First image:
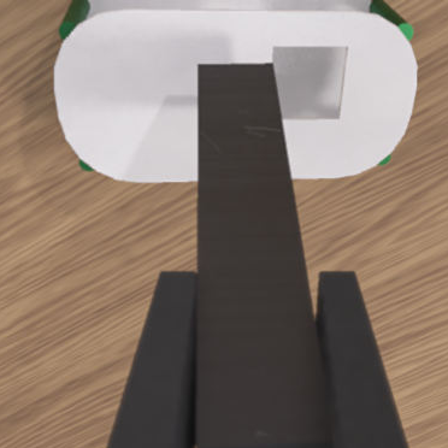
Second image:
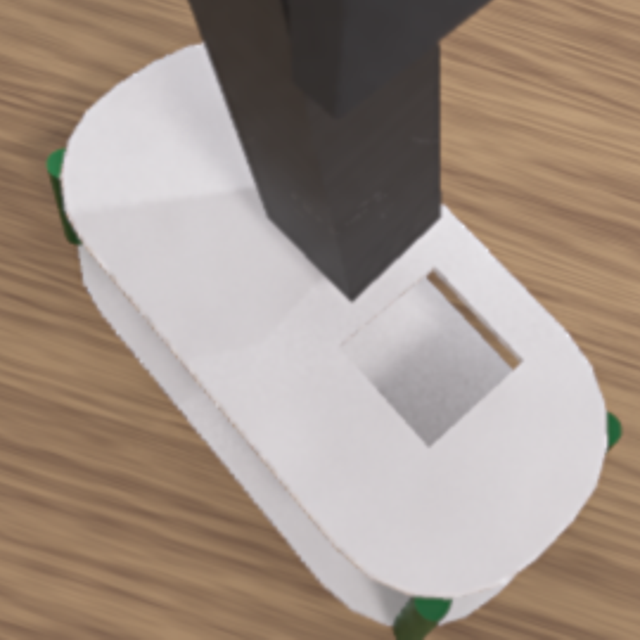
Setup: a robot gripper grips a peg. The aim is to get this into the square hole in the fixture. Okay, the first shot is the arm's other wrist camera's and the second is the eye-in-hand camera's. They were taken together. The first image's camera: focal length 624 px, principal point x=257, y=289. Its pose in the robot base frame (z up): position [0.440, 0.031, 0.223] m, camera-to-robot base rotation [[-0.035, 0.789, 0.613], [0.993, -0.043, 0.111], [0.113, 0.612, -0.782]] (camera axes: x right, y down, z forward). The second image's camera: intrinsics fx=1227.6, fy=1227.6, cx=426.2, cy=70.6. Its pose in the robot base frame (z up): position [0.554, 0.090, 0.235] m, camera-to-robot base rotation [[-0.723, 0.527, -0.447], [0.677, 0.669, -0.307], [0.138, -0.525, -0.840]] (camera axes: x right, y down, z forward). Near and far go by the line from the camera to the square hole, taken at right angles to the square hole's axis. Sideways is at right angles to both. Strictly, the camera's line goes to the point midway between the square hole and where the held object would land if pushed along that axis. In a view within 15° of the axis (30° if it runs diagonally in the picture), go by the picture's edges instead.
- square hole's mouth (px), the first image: x=307, y=84
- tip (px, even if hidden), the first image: x=235, y=96
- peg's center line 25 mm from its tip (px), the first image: x=240, y=158
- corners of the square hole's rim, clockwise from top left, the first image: x=272, y=46, x=348, y=46, x=339, y=119, x=269, y=120
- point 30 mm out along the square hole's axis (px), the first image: x=331, y=132
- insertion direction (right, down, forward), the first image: [-0.11, -0.61, 0.78]
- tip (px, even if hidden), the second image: x=354, y=220
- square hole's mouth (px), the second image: x=431, y=353
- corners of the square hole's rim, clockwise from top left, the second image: x=337, y=345, x=434, y=265, x=524, y=360, x=428, y=448
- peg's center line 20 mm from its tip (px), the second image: x=344, y=164
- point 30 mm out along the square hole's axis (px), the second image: x=466, y=272
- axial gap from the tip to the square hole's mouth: 10.9 mm
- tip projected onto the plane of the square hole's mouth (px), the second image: x=348, y=251
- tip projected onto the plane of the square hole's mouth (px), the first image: x=232, y=80

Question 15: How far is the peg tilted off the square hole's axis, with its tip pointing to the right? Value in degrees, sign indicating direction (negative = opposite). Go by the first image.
6

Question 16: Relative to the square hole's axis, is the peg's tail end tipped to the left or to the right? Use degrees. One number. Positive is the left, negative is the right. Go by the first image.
6

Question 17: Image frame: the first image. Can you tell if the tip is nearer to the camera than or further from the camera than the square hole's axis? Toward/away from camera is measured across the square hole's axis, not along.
nearer

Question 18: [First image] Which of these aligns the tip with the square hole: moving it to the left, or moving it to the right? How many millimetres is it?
17.6 mm right

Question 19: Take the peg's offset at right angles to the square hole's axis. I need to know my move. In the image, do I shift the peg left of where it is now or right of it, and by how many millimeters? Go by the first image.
Right of it, 17.6 mm

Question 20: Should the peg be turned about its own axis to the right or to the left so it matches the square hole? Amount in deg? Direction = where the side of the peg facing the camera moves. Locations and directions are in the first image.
2 deg right

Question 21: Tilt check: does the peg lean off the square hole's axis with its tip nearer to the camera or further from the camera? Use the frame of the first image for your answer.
nearer

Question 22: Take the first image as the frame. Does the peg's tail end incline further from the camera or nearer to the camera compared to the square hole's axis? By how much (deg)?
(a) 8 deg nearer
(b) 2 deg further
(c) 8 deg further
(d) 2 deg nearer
c

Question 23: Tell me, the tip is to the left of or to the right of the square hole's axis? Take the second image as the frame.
left

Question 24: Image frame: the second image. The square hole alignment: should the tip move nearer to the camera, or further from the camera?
nearer

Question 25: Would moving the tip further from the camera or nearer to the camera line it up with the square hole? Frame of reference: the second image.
nearer
